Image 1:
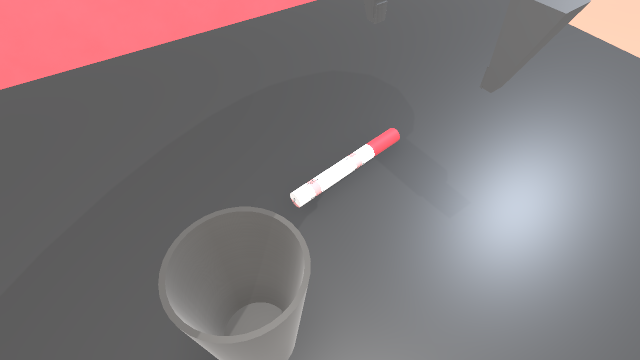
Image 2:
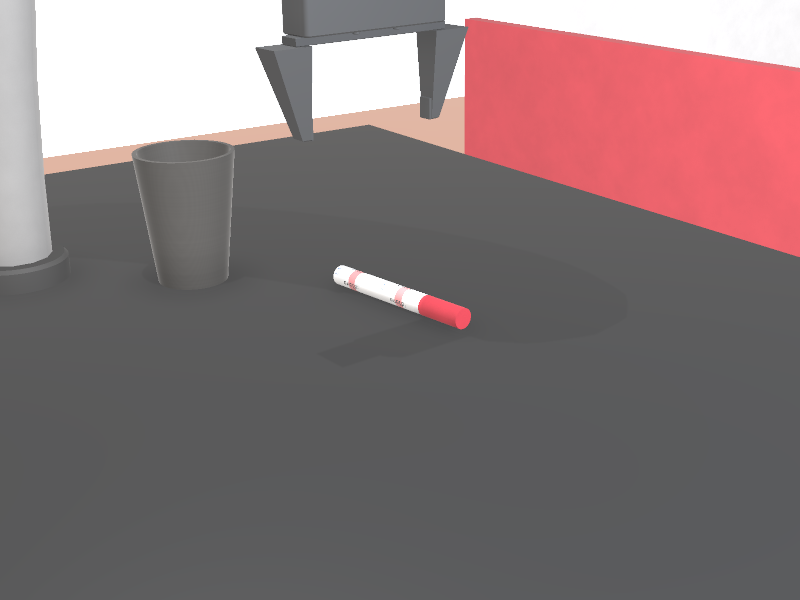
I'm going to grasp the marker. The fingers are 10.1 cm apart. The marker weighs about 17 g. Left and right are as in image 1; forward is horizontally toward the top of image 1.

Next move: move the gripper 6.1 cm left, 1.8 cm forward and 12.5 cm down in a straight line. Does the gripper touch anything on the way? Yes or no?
No
